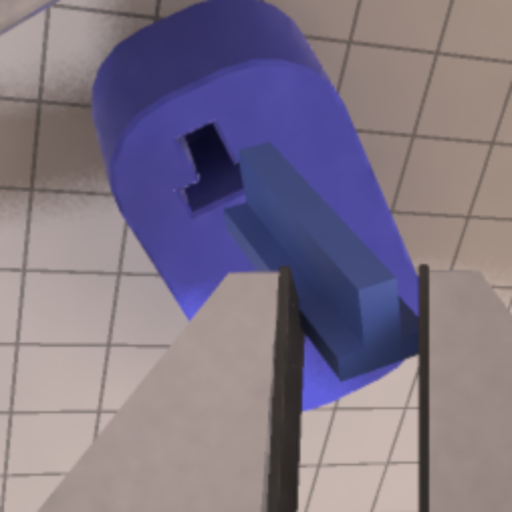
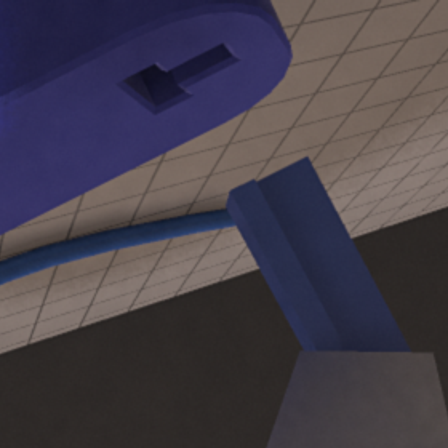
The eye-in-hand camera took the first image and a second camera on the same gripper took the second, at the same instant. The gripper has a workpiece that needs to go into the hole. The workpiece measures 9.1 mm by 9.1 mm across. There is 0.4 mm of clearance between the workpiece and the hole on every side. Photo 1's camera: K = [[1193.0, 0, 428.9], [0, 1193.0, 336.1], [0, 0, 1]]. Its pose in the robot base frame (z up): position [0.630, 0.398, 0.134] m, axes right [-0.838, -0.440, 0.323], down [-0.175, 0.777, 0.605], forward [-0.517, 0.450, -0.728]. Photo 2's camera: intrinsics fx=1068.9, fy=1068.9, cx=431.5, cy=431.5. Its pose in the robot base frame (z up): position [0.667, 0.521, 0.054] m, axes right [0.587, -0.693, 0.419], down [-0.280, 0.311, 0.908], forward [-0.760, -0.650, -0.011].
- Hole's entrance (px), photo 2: [184, 75]
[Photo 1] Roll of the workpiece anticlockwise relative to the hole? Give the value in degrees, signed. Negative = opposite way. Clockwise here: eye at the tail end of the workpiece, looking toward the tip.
-16
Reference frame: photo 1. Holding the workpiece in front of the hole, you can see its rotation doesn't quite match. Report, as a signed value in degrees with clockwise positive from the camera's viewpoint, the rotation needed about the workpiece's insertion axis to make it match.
-16 degrees
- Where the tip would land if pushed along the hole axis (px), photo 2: [220, 77]
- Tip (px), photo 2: [266, 179]
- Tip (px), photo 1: [259, 183]
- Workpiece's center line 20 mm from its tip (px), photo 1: [329, 265]
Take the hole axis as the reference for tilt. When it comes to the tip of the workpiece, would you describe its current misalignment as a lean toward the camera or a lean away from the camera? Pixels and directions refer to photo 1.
Away
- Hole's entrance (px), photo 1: [213, 165]
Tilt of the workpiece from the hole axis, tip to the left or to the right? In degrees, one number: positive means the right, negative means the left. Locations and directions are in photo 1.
-9
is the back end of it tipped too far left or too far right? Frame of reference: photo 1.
right
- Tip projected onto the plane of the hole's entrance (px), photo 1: [237, 132]
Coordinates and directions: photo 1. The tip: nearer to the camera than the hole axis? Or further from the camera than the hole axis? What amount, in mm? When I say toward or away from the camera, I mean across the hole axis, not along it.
Nearer, 3 mm
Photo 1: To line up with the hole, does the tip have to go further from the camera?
Yes
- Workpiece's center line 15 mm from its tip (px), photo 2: [336, 308]
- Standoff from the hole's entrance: 12 mm
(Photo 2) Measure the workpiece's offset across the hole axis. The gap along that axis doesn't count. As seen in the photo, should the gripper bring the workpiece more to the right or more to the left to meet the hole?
It should bring it more to the left.
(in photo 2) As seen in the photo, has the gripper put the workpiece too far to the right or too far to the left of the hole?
It has put it too far to the right.
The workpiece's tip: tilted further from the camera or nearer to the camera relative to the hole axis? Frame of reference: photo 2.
Nearer
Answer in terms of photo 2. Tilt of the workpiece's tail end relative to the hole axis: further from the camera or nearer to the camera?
Further
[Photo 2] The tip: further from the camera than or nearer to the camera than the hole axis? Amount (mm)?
Further, 4 mm
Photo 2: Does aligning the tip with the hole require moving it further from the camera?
No
